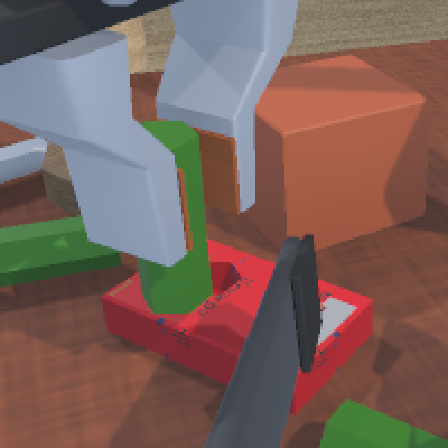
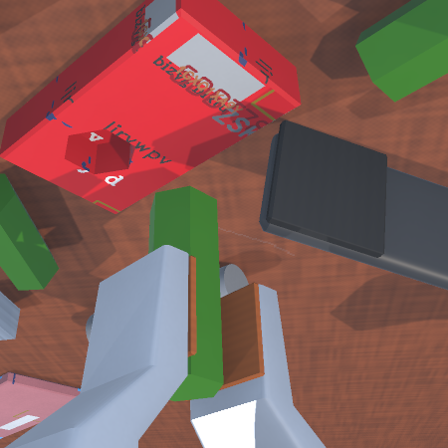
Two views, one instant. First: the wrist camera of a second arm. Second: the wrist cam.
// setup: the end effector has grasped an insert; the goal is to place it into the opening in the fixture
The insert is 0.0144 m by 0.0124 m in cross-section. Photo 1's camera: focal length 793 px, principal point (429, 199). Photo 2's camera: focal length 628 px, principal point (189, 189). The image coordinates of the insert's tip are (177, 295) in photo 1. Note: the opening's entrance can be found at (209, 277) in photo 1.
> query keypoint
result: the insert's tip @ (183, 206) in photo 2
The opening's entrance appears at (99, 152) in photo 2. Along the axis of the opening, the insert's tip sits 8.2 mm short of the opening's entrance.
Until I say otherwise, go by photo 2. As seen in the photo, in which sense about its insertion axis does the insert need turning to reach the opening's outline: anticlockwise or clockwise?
clockwise

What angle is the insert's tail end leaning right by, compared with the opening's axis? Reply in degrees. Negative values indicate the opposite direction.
0

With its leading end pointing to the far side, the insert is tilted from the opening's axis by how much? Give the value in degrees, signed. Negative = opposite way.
1

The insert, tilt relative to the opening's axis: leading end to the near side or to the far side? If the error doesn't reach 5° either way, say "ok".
ok

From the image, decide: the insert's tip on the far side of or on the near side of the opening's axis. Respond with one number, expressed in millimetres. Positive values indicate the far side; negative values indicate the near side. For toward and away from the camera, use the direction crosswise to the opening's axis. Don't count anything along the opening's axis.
5.5

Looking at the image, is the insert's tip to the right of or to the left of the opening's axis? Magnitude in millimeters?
Right, 17.4 mm

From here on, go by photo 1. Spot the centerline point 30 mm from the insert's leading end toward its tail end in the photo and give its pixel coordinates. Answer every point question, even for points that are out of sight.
(162, 168)

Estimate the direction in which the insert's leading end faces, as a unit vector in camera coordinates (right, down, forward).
[-0.06, 0.87, 0.49]

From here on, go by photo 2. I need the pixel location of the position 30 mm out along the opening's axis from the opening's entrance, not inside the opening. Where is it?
(85, 288)

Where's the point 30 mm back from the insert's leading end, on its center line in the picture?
(182, 347)

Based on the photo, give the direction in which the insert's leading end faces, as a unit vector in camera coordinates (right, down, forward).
[0.00, -0.81, 0.58]

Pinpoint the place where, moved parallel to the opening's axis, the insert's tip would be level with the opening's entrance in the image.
(183, 173)

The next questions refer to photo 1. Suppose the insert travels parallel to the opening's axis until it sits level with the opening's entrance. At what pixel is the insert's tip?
(181, 325)
